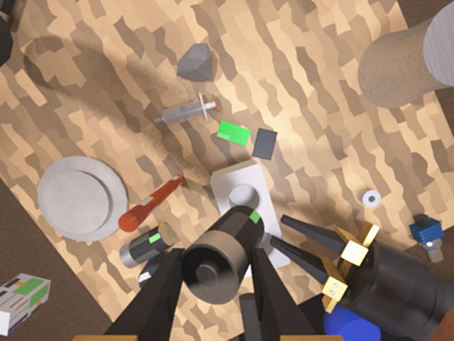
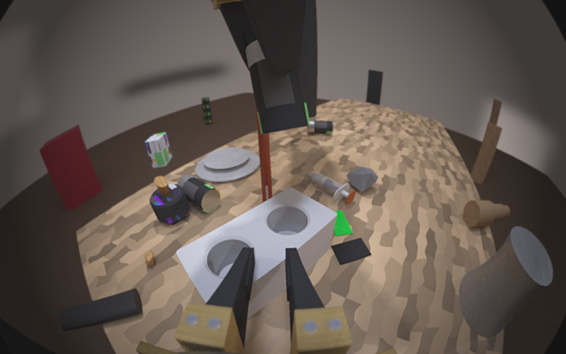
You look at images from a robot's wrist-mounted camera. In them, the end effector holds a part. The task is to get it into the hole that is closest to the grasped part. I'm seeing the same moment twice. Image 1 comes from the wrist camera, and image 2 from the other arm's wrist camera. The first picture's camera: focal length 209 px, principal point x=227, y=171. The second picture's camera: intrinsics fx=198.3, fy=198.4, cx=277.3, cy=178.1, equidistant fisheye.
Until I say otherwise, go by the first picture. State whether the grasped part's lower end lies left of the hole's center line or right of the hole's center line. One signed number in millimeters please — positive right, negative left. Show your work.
Tip at x=243, y=225, hole at x=244, y=200
Gap along the axis ≈ 72.7 mm
Pushed straight in, it lands at x=238, y=198
Its miss has a component of 5.4 px left
Scale that way ≈ 0.9 px/mm
Offset = 5.4 / 0.9 = 6.0 mm
Final answer: -6.0
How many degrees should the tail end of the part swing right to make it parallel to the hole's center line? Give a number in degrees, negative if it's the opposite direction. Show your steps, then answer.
Tip at x=243, y=225
50 mm back along its center line: x=216, y=262
If it were straight, that would be at x=250, y=265
The difference has a component of 33.3 px left
At about 1.86 px/mm, that's 33.3 / 1.86 = 17.9 mm
Its tail end leans asin(17.9 / 50) = 21° that way, so its tip points right
Final answer: 21
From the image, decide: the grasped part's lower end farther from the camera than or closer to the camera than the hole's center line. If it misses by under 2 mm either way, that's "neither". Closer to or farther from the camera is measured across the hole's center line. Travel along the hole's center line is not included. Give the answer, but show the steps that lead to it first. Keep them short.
The first picture: tip at x=243, y=225, hole at x=244, y=200
The second picture: tip at x=285, y=130, hole at x=287, y=218
Let g be the gap along the axis, d the offset away from the first picture's camera, and s the offset to the right in the first picture
s ≈ -6.0 mm
In the first picture it looks 18.3 mm out along the axis: 0.3 g + 0.95 d + 0.04 s = 18.3
In the second picture it looks 57.1 mm out along the axis: 0.72 g - 0.44 d - 0.54 s = 57.1
Solving: g = 72.7 mm, d = -3.4 mm
Final answer: closer
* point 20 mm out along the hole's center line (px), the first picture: x=245, y=206
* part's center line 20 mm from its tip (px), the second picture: x=280, y=101
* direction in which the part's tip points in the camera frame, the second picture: [0.19, 0.96, 0.23]
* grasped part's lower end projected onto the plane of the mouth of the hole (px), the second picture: x=286, y=212
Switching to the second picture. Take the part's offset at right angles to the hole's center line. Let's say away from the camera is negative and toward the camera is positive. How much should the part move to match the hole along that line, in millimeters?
+7.0 mm
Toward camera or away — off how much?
7.0 mm away from the camera.
